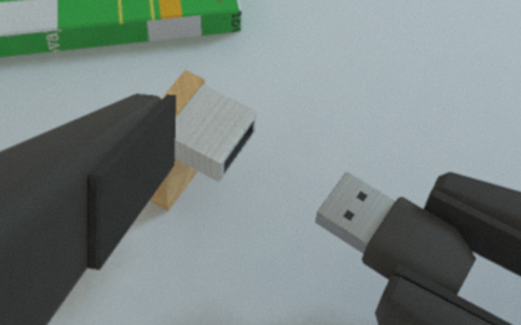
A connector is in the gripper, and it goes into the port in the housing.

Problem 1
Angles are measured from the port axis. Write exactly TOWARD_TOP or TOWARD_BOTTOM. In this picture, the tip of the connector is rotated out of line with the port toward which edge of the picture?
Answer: TOWARD_TOP
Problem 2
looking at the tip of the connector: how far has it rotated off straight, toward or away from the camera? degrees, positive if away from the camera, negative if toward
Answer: +2°
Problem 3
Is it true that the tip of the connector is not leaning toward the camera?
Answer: Yes
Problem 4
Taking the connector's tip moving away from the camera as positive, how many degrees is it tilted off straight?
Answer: 2°
